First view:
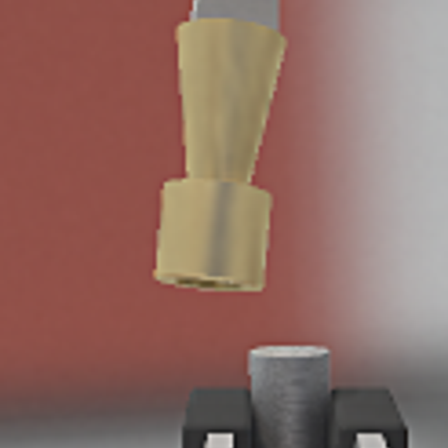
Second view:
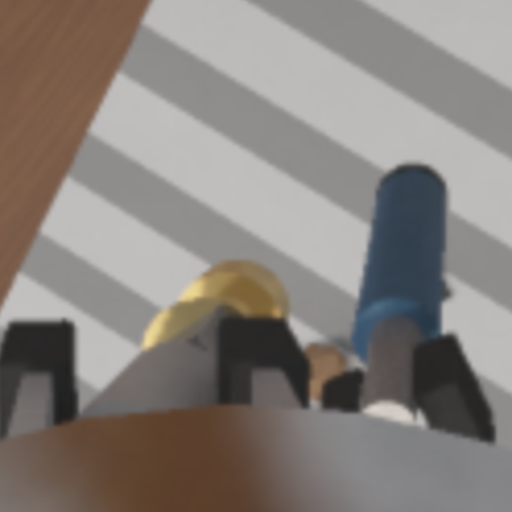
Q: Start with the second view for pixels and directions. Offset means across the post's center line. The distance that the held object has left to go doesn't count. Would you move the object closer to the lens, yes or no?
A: No
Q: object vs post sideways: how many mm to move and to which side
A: 30 mm, right
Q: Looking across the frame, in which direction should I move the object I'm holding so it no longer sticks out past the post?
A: To the right.
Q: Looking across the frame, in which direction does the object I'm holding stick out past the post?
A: To the left.
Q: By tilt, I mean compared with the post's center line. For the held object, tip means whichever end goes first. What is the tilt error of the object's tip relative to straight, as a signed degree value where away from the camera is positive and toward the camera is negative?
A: +13°
